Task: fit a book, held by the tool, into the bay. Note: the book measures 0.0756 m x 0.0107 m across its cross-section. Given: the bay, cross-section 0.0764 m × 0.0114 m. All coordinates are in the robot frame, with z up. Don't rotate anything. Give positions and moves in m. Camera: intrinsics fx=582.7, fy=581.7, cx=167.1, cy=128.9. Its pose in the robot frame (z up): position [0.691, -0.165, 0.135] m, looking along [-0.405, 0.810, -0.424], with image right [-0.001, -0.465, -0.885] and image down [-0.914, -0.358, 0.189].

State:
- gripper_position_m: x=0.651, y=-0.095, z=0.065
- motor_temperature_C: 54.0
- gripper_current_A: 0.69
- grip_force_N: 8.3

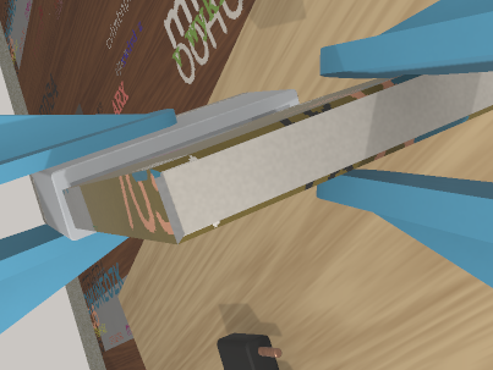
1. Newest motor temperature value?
54.0 C
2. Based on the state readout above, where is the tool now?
x=0.651, y=-0.095, z=0.065
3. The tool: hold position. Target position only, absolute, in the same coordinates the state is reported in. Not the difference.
x=0.651, y=-0.095, z=0.065
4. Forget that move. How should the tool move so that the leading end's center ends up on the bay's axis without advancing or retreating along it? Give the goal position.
x=0.651, y=-0.095, z=0.061
